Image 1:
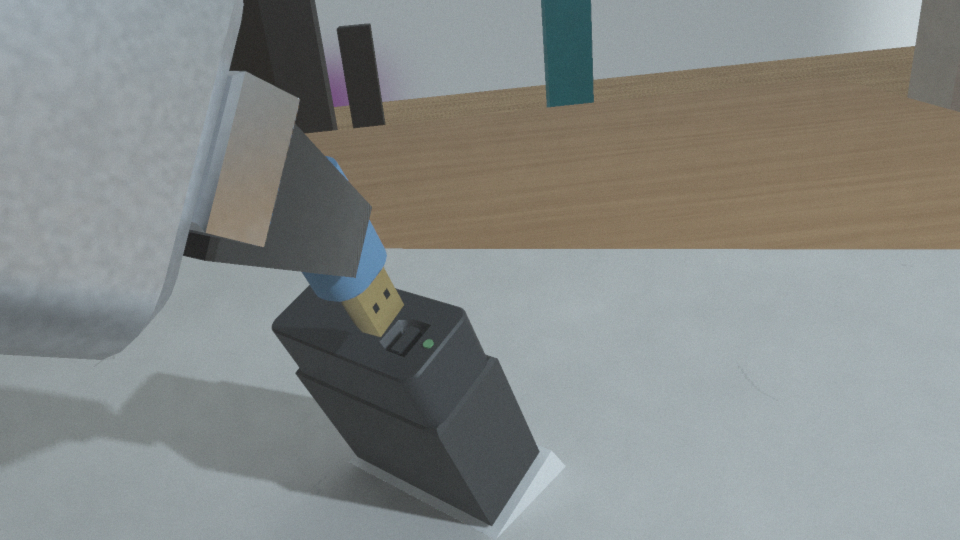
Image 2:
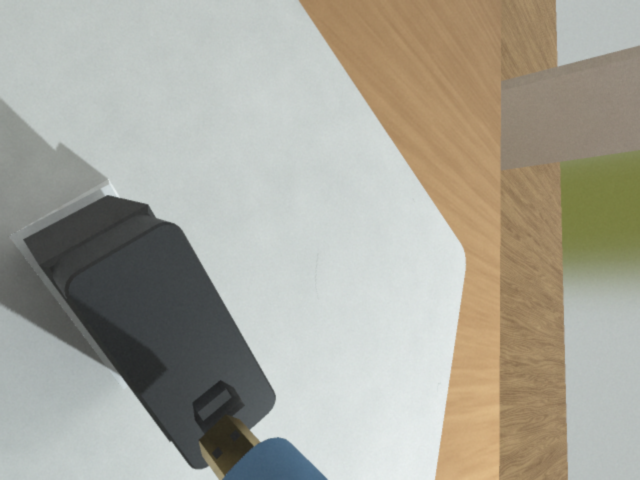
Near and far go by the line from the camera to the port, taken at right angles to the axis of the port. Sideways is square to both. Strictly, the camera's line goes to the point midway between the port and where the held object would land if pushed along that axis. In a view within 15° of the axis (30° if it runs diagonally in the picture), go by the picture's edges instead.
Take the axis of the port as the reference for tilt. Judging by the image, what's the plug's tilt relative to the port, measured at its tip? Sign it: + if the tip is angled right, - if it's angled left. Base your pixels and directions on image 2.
2°
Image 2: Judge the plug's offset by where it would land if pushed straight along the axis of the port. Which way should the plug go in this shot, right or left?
It should go right.
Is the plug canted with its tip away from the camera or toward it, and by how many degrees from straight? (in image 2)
Tip toward the camera, 2°
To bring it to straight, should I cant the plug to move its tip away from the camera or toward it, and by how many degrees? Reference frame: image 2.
Tip away from the camera, 2°
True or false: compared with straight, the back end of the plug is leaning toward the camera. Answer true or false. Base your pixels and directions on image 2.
false
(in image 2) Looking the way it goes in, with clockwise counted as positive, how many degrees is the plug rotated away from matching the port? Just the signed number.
-6
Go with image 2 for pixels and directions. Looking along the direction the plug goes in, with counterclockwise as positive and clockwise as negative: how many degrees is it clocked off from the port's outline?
6°
